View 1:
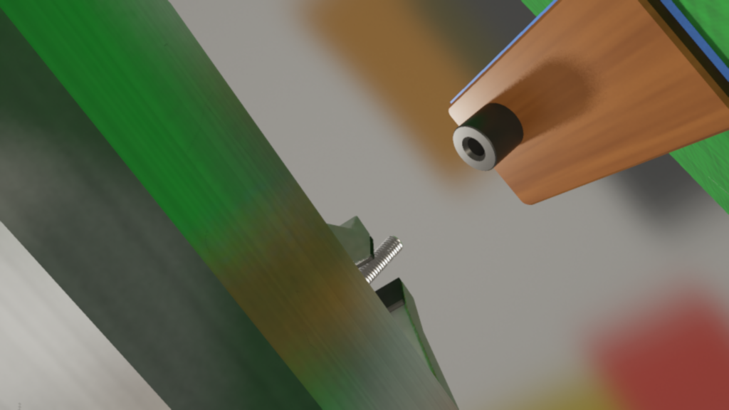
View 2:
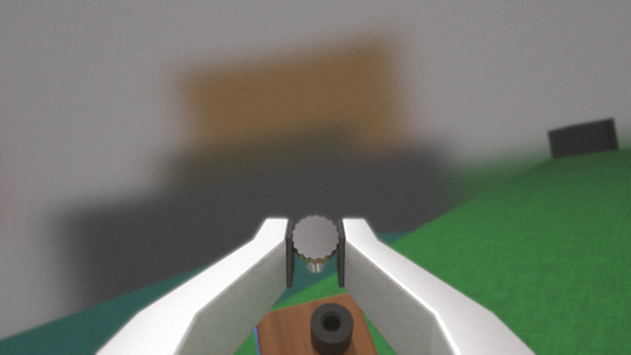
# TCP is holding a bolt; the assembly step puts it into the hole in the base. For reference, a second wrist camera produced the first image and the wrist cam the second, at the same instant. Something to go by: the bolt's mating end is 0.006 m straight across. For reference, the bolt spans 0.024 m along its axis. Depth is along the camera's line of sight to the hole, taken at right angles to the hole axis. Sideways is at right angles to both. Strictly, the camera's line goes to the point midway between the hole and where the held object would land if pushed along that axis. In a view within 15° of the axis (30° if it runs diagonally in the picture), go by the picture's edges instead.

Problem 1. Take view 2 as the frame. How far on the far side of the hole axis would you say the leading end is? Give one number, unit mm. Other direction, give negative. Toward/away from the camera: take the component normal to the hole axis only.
1.1
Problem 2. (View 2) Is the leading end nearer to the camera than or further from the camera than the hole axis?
Further
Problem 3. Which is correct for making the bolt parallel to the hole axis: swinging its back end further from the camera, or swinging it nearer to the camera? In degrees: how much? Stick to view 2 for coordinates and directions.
12° further
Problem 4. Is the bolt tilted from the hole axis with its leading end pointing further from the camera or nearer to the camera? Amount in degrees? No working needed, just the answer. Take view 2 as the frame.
12° further
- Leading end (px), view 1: (395, 242)
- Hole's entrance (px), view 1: (473, 149)
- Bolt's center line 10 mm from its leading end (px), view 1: (376, 263)
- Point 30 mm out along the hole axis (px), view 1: (412, 201)
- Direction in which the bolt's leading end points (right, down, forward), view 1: [0.62, -0.57, 0.54]
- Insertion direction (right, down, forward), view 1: [0.72, -0.59, 0.37]
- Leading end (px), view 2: (315, 265)
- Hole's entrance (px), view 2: (332, 322)
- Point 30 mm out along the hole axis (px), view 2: (334, 286)
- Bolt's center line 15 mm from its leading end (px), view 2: (315, 248)
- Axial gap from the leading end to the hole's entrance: 41.9 mm
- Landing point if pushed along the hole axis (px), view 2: (315, 319)
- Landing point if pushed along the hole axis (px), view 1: (480, 166)
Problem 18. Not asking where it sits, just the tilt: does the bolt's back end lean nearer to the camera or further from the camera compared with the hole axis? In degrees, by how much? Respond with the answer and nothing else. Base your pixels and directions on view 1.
11° nearer
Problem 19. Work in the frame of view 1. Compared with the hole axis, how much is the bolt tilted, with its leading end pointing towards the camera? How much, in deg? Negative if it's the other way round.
-11
